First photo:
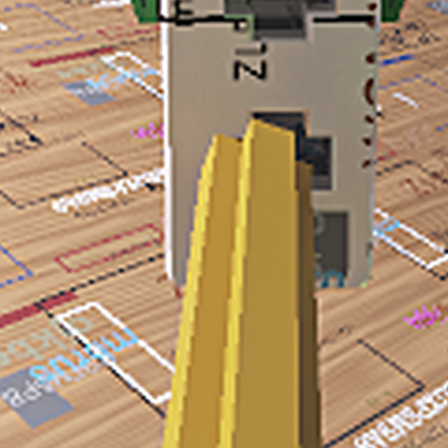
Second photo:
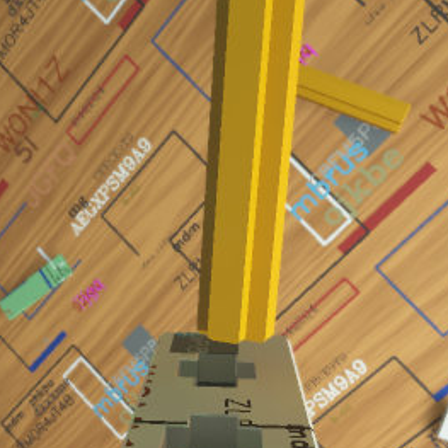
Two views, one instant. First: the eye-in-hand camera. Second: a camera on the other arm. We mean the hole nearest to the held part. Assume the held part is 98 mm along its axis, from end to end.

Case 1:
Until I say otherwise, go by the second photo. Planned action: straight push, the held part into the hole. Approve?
Not yet. Swing the held part's back end 2° left and 9° towards the camera, pivoting on its tip. Roll it 20° counterclockwise, as seen from its back end. Shift the held part 4 mm left and 3 mm away from the camera. Then guide it straight in.
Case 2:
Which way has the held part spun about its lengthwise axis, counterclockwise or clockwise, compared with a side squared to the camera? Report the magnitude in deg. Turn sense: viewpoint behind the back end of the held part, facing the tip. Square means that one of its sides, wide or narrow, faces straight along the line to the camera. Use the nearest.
18° clockwise
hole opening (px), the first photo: (278, 164)
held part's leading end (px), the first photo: (256, 165)
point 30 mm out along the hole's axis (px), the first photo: (286, 229)
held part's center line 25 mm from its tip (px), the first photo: (252, 246)
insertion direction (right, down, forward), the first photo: [0.07, -0.27, 0.96]
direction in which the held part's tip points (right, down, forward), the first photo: [0.11, -0.42, 0.90]
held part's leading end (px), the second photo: (234, 335)
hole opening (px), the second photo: (216, 368)
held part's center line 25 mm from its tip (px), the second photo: (243, 221)
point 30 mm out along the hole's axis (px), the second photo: (219, 242)
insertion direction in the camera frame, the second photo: [-0.01, 0.94, 0.35]
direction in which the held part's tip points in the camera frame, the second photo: [-0.06, 0.98, 0.21]
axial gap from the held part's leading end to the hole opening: 10 mm
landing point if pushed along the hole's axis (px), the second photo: (233, 374)
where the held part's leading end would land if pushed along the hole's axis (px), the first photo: (255, 147)
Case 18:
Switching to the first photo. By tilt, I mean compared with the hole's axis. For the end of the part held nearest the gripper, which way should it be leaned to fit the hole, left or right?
right
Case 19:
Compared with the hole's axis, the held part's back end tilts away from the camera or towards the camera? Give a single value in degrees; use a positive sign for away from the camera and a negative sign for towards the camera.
9
